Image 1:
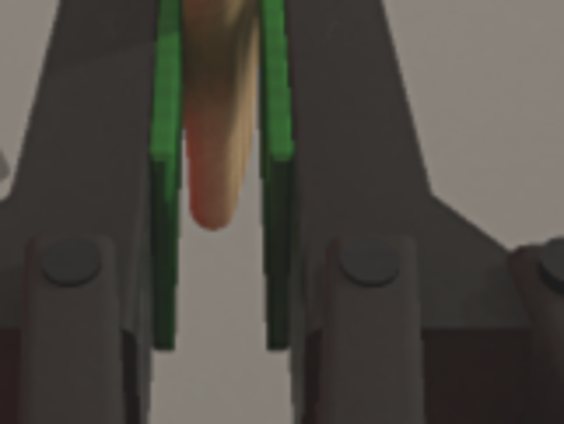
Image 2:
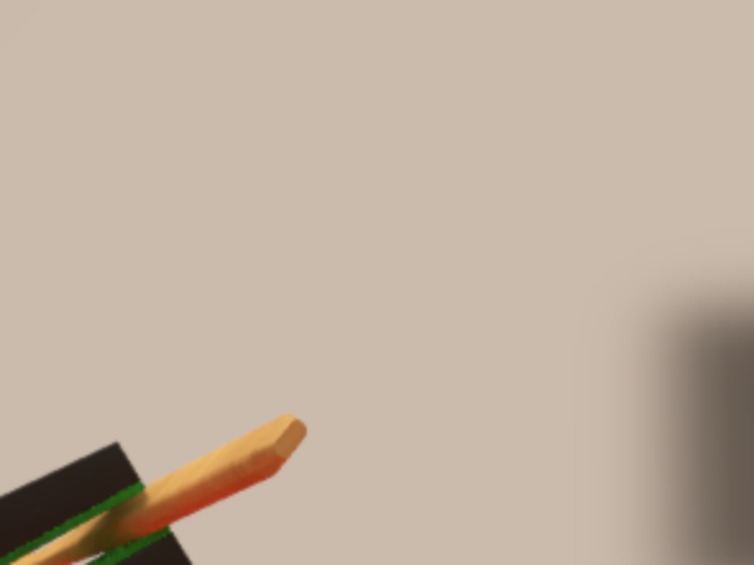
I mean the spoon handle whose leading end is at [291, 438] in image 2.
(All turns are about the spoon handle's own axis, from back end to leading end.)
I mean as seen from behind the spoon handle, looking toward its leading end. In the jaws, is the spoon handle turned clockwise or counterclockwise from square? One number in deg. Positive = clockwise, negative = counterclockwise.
15
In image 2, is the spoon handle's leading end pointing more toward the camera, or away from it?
toward
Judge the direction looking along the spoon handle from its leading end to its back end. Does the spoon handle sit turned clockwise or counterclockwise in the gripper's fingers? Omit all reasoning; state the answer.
counterclockwise
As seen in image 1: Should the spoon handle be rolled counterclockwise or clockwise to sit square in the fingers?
counterclockwise
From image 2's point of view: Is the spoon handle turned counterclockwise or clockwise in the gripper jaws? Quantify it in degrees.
counterclockwise, 15°
